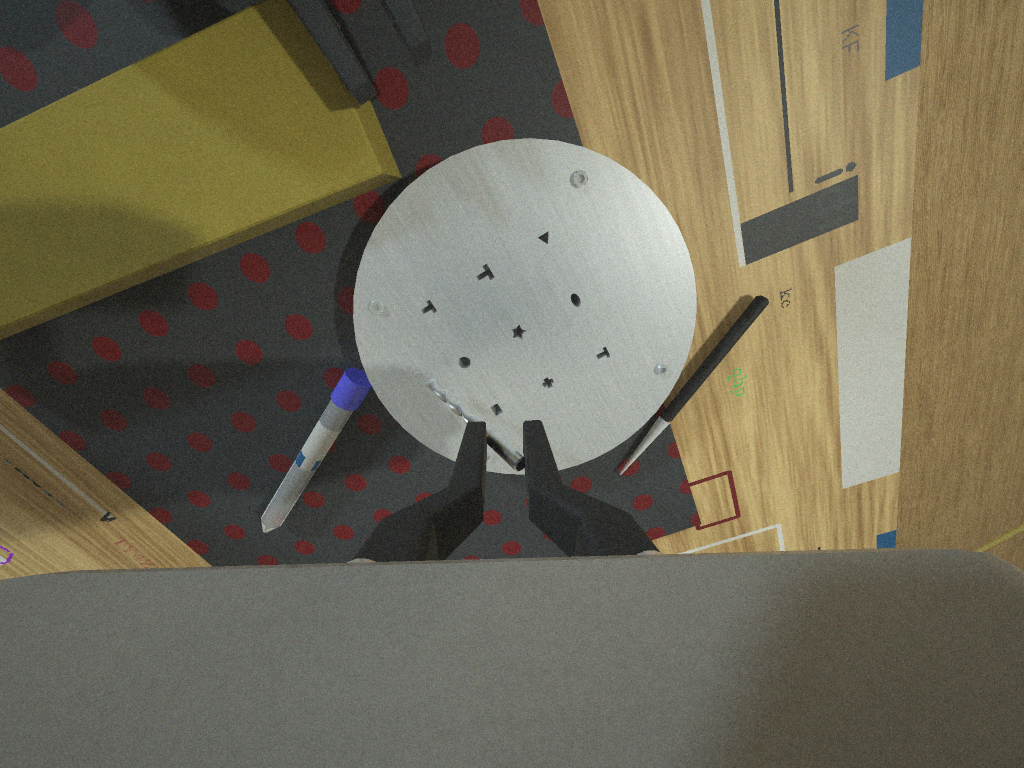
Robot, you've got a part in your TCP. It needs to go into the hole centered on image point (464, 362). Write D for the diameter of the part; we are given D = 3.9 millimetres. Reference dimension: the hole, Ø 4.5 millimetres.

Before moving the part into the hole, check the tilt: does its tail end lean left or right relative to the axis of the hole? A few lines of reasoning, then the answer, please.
Leading end at (430, 382)
50 mm back along its center line: (511, 457)
If it were straight, that would be at (394, 472)
The difference has a component of 109.0 px right
At about 4.13 px/mm, that's 109.0 / 4.13 = 26.4 mm
Its tail end leans asin(26.4 / 50) = 32° that way, so its leading end points left
Answer: right
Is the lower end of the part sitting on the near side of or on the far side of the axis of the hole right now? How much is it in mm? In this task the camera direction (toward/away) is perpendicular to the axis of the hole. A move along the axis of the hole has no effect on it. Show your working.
Leading end at (430, 382), hole at (464, 362)
Gap along the axis ≈ 7.3 mm
Pushed straight in, it lands at (433, 373)
Its miss has a component of 20.1 px to the far side
Scale that way ≈ 2.53 px/mm
Offset = 20.1 / 2.53 = 7.9 mm
Answer: far side, 7.9 mm
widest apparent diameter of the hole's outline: 12 px
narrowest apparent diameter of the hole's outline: 11 px
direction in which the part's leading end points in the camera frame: [-0.57, -0.40, 0.72]
